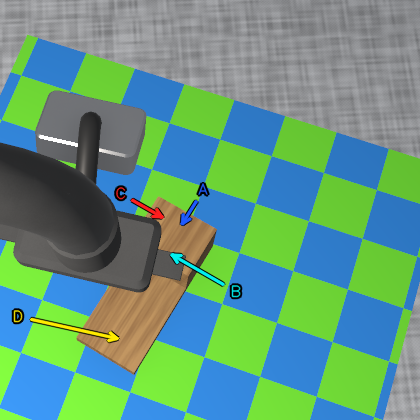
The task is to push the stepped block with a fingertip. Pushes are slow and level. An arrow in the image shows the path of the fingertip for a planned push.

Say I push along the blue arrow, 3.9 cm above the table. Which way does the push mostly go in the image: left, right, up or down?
down

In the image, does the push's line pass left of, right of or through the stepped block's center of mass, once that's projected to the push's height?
Through it

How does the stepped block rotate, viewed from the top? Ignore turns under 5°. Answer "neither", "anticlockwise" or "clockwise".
neither
